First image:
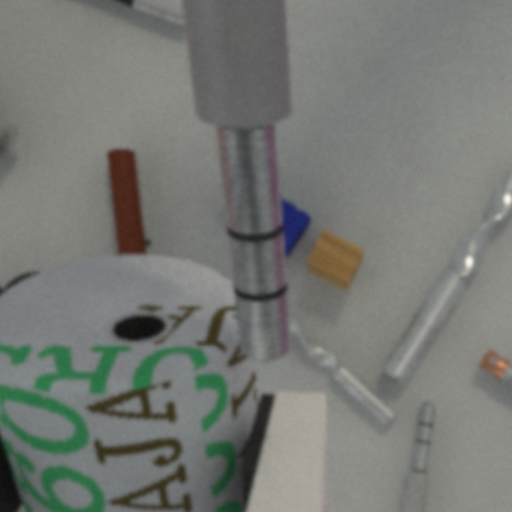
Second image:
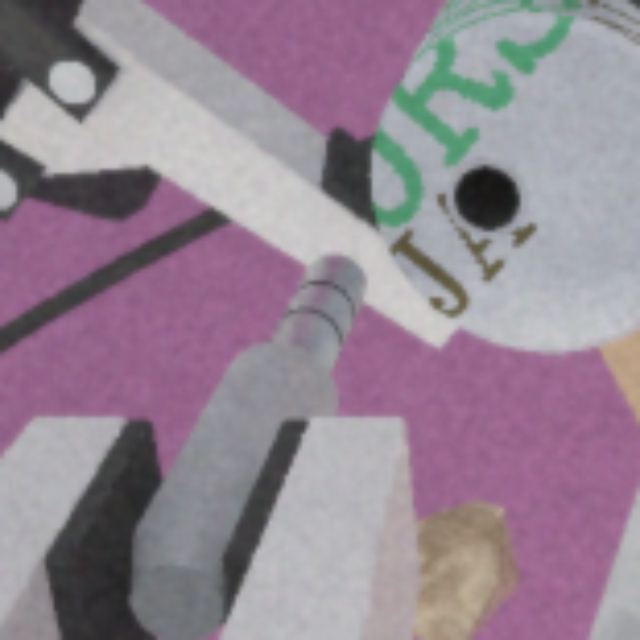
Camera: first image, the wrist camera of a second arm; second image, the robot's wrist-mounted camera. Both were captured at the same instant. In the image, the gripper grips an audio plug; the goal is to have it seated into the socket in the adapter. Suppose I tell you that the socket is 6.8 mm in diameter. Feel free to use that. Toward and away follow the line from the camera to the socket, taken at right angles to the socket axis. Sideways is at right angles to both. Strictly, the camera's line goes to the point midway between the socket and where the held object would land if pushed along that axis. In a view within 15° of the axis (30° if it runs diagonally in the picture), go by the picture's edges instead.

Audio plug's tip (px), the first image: [266, 353]
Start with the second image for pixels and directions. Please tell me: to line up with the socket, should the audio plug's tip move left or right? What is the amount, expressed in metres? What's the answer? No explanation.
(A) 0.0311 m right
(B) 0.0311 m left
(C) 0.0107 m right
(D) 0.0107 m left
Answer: C
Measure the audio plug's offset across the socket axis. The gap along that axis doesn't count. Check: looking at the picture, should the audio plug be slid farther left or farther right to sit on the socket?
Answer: Farther right
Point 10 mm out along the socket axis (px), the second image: [477, 230]
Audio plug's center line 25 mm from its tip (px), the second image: [291, 373]
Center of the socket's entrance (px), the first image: [139, 327]
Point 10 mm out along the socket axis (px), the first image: [126, 257]
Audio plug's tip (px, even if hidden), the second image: [338, 279]
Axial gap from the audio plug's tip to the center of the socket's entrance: 0.0001 m
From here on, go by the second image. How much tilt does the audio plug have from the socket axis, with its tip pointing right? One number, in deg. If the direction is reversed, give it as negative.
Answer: 0
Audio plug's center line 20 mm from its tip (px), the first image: [252, 201]
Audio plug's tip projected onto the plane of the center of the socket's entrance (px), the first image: [266, 354]
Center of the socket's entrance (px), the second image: [487, 198]
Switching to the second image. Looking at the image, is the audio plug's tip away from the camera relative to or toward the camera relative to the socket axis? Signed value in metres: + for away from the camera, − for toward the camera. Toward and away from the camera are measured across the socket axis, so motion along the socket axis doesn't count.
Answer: 0.0148
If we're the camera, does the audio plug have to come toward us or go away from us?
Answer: toward us
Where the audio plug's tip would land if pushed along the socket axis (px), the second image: [338, 279]
